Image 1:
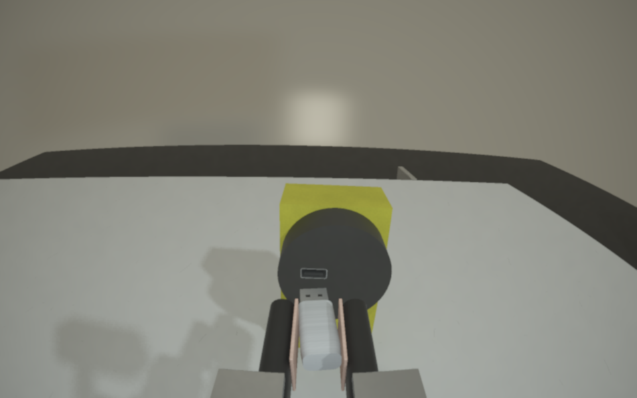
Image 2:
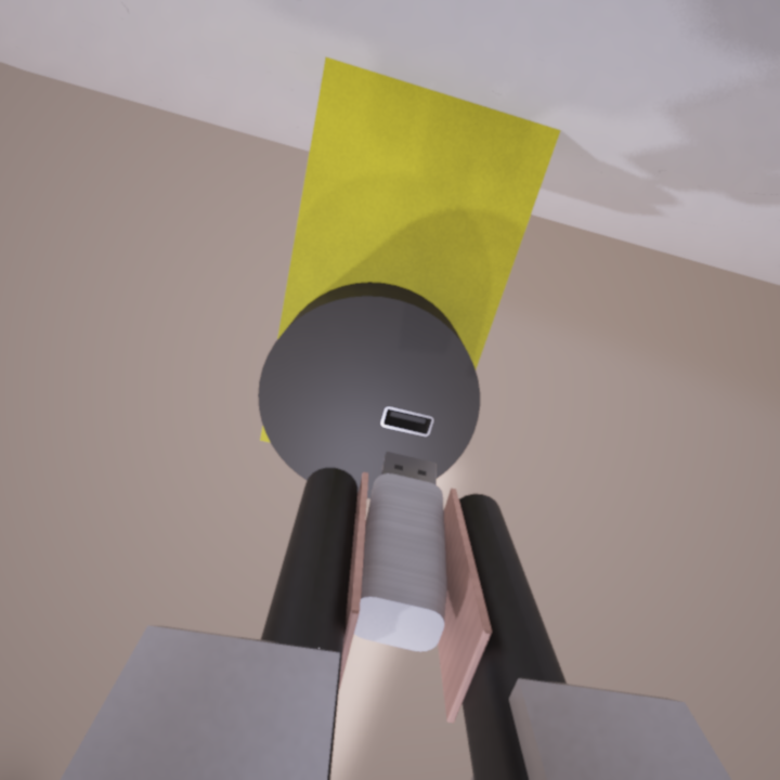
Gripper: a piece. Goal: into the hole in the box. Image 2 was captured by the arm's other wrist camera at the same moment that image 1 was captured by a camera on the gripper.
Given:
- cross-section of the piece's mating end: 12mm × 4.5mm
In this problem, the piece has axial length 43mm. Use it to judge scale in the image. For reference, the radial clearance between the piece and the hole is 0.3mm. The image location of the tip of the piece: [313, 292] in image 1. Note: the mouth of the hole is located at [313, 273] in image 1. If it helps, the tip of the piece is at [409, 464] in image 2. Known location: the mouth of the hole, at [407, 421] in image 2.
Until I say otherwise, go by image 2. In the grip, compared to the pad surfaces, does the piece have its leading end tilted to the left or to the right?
Right
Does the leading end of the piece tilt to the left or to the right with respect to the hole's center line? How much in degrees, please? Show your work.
Leading end at [409, 464]
30 mm back along its center line: [401, 559]
If it were straight, that would be at [417, 558]
The difference has a component of 15.9 px to the left
At about 5.82 px/mm, that's 15.9 / 5.82 = 2.7 mm
Its rear end leans asin(2.7 / 30) = 5° that way, so its leading end points to the right
Final answer: 5° right
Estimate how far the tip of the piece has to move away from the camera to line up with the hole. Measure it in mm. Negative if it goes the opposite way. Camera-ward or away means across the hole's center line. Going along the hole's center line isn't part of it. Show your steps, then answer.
Image 2: leading end at [409, 464], hole at [407, 421]
Image 1: leading end at [313, 292], hole at [313, 273]
Let g be the gap along the axis, d the offset away from image 2's camera, and s the offset to the right in image 2
s ≈ -0.5 mm
In image 2 it looks 9.9 mm out along the axis: 0.45 g + 0.89 d = 9.9
In image 1 it looks 8.6 mm out along the axis: 0.56 g - 0.78 d + 0.27 s = 8.6
Solving: g = 18.2 mm, d = 1.9 mm
Final answer: -1.9
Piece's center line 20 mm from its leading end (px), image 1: [316, 320]
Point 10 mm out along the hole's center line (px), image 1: [313, 285]
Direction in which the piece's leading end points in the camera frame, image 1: [-0.09, -0.33, 0.94]
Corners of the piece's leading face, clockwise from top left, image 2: [386, 450], [436, 462], [431, 478], [382, 466]
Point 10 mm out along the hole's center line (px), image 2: [409, 439]
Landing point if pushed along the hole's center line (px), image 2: [406, 428]
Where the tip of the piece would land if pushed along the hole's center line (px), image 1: [313, 270]
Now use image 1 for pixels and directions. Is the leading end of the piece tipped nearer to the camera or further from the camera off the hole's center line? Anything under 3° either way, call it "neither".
neither
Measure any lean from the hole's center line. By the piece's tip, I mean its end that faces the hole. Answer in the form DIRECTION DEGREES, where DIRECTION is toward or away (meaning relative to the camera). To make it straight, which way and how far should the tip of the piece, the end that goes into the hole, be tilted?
toward 2
